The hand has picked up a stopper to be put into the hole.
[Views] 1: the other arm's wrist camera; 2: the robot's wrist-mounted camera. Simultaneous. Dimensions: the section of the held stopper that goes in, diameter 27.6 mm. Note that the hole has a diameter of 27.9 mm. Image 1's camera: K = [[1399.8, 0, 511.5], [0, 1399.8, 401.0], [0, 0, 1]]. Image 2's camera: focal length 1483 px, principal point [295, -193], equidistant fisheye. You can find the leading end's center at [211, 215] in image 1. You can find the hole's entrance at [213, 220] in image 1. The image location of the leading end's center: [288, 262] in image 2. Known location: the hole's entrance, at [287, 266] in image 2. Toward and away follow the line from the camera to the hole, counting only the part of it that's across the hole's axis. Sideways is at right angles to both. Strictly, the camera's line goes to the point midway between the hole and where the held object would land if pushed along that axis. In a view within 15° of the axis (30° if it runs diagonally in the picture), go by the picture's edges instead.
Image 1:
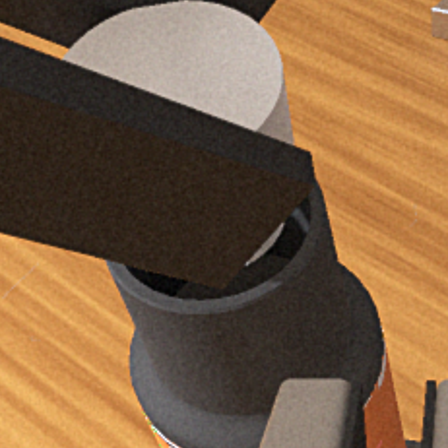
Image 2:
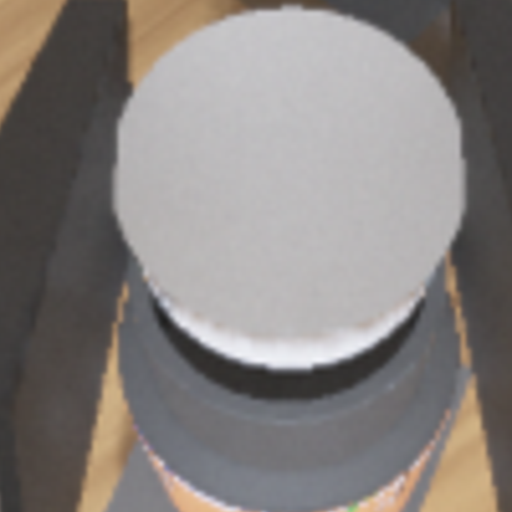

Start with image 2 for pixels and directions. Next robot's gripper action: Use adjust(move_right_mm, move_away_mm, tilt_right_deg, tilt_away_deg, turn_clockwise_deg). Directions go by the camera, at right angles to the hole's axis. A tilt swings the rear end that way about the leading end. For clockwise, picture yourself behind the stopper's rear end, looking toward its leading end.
adjust(-0.1, 0.0, 0, 0, 0)
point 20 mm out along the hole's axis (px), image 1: [180, 122]
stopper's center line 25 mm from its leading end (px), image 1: [168, 90]
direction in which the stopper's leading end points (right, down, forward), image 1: [0.03, 0.52, 0.86]
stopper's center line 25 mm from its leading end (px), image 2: [289, 171]
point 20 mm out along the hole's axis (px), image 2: [286, 197]
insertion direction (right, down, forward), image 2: [0.00, 0.58, 0.82]
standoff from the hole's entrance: 1.2 mm
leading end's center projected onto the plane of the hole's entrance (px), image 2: [288, 266]
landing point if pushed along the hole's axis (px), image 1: [213, 220]
